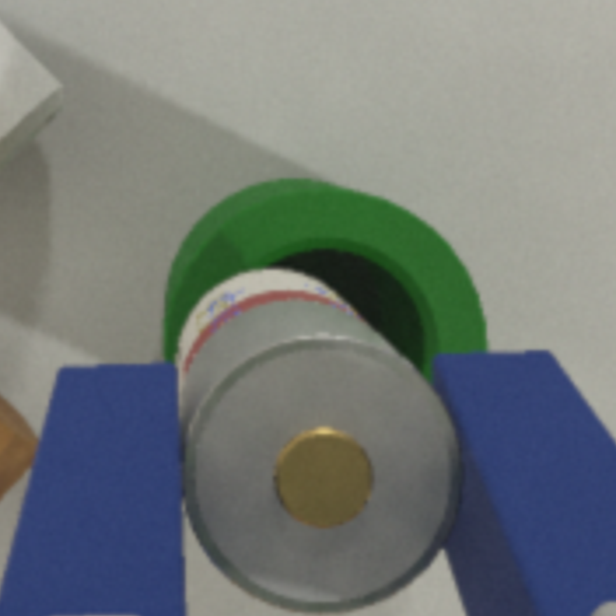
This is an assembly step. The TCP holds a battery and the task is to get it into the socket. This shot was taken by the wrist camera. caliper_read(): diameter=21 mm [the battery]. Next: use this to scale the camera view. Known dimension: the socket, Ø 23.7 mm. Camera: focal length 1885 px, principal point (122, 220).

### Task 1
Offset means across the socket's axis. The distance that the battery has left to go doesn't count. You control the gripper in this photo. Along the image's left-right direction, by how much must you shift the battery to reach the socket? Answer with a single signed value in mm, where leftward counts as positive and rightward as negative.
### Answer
-6.9 mm

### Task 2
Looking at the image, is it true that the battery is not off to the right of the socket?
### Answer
Yes

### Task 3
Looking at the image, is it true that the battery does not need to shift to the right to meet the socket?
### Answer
No
